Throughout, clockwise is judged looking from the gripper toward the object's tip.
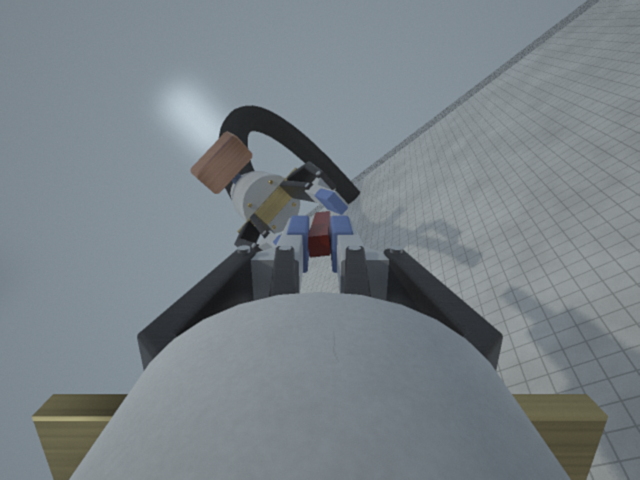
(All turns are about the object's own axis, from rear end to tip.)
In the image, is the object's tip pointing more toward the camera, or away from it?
away
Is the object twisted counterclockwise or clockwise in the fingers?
counterclockwise
